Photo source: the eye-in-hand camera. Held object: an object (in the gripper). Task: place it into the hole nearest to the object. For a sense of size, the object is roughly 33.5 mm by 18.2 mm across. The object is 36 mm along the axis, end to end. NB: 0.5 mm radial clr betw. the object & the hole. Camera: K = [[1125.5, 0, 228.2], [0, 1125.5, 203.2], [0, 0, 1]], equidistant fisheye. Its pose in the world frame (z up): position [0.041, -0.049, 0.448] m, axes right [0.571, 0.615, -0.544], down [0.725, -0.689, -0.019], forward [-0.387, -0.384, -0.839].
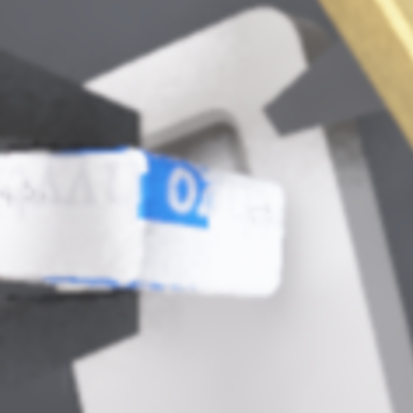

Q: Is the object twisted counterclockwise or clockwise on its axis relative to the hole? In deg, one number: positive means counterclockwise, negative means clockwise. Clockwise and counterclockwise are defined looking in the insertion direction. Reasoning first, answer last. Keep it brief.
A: Across its leading end, its midline runs from [193, 289] to [199, 187]
Matched to the hole, that would run from [205, 287] to [188, 189]
So it's rolled about 16° clockwise
=> -16
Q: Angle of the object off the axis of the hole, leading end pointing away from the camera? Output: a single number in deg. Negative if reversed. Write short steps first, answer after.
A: If it were straight, the object would be seen about 35° from end-on
It's seen about 36° from end-on
Its back end leans 36 - 35 = 1° farther from the camera, so its leading end points closer to the camera
=> -1
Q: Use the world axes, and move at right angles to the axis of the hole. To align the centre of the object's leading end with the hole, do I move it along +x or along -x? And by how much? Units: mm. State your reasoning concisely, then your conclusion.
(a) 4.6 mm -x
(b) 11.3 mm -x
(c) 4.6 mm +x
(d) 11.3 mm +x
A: Move down in the image ≈ -6.5 mm, along [0.72, -0.69, 0.00]
Move farther from the camera ≈ 9.6 mm, along [-0.69, -0.72, 0.00]
x: -6.5 × 0.72 + 9.6 × -0.69 = -11.3 mm
=> b
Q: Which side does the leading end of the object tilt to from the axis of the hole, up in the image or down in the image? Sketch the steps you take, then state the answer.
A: Leading end at [196, 238]
30 mm back along its center line: [74, 219]
If it were straight, that would be at [78, 239]
The difference has a component of 19.4 px up in the image
At about 6.94 px/mm, that's 19.4 / 6.94 = 2.8 mm
Its back end leans asin(2.8 / 30) = 5° that way, so its leading end points down in the image
=> down
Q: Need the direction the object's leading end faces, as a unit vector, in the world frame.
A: [0.09, -0.04, -1.00]
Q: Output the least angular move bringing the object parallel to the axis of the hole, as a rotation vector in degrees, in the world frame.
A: [3, 5, 0]
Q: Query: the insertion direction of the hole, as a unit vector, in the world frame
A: [0.00, 0.00, -1.00]
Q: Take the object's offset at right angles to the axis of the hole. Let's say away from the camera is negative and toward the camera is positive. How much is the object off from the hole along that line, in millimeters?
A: +9.6 mm
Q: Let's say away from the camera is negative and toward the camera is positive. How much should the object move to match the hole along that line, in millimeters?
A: -9.6 mm
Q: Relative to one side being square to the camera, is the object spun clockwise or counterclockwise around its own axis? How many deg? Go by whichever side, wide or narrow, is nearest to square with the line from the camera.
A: 6 degrees counterclockwise
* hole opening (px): [158, 199]
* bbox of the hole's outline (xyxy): [74, 114, 253, 277]
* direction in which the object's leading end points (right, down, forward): [0.56, 0.11, 0.82]
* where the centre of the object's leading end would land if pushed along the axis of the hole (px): [204, 237]
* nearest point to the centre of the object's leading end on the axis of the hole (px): [150, 198]
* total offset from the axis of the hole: 11.6 mm
